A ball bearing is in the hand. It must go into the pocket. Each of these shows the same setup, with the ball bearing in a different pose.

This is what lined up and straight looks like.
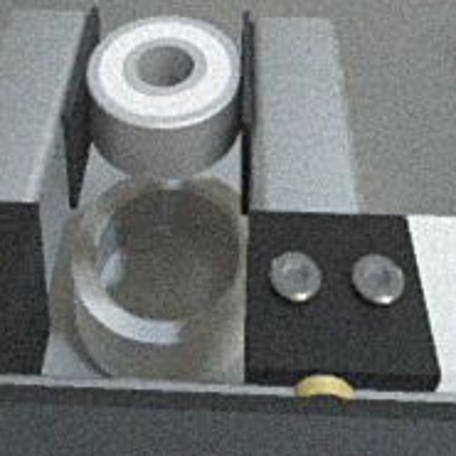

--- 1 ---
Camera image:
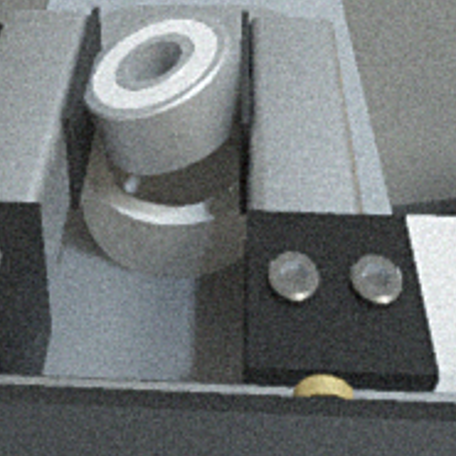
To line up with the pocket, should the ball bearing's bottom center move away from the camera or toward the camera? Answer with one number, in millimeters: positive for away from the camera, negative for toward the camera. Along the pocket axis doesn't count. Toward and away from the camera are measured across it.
2.9

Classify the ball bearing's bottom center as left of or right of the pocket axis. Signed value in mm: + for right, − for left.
-0.3
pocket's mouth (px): (178, 136)
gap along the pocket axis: 7.4 mm

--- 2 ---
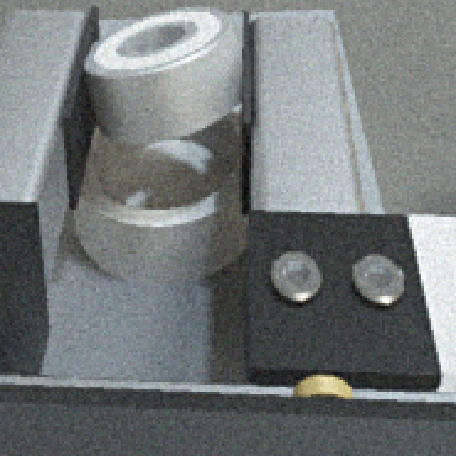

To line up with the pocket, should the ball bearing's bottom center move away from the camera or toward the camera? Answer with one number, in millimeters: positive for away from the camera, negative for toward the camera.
4.9

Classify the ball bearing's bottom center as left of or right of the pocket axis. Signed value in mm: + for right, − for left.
1.5
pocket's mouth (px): (166, 144)
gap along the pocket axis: 11.7 mm

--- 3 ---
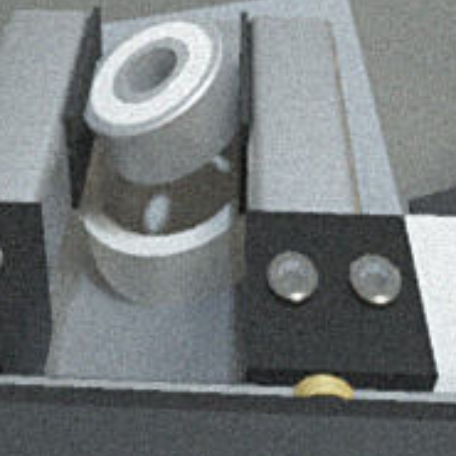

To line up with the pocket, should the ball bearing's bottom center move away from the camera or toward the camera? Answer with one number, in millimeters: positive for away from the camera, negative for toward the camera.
2.8

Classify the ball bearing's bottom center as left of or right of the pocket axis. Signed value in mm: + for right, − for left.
2.8
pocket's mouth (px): (171, 163)
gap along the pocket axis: 10.8 mm

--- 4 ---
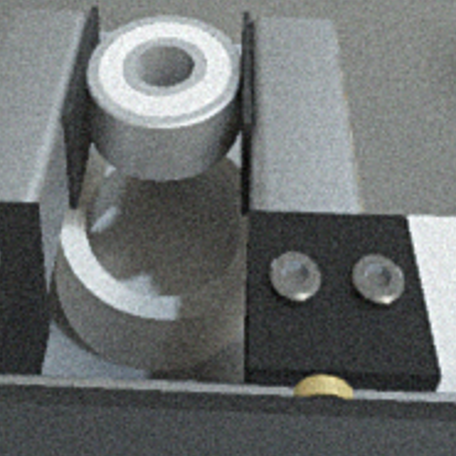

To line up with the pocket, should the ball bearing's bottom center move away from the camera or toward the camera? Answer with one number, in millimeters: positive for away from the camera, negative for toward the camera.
-5.2

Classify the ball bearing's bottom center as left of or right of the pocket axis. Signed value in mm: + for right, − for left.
-1.6
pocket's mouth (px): (163, 215)
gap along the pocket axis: 13.0 mm
